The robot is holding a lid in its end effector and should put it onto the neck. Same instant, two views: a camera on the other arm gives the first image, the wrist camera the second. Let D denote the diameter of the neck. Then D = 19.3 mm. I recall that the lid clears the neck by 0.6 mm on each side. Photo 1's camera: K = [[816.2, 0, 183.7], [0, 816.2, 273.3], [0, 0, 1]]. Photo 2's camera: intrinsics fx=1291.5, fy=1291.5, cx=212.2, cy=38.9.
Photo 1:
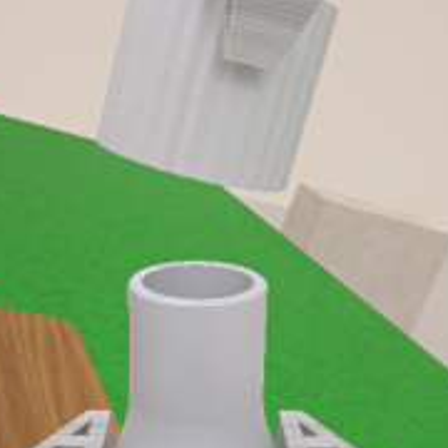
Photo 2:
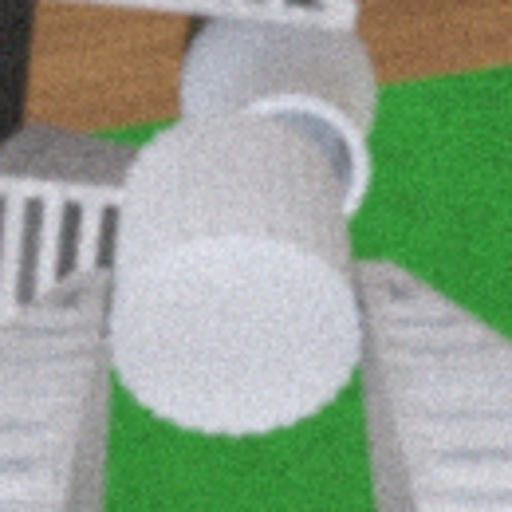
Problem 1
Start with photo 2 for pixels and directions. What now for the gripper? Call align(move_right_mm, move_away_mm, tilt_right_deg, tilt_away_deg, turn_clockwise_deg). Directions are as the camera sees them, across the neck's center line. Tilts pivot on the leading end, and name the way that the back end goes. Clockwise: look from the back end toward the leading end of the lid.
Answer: align(7.2, 2.7, 1, -14, 0)
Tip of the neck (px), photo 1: [197, 280]
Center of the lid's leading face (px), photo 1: [191, 163]
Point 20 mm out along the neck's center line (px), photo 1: [199, 136]
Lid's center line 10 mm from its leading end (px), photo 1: [212, 83]
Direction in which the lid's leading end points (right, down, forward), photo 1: [-0.25, 0.93, 0.26]
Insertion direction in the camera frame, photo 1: [-0.01, 0.95, 0.30]
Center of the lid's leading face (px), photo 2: [231, 206]
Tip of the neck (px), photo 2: [290, 170]
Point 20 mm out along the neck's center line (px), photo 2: [300, 231]
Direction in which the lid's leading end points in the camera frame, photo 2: [0.00, -0.46, 0.89]
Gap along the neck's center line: 17.7 mm
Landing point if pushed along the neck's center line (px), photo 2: [230, 155]
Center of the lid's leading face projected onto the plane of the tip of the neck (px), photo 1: [190, 298]
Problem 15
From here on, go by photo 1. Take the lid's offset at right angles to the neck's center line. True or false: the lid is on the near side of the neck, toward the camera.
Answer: True
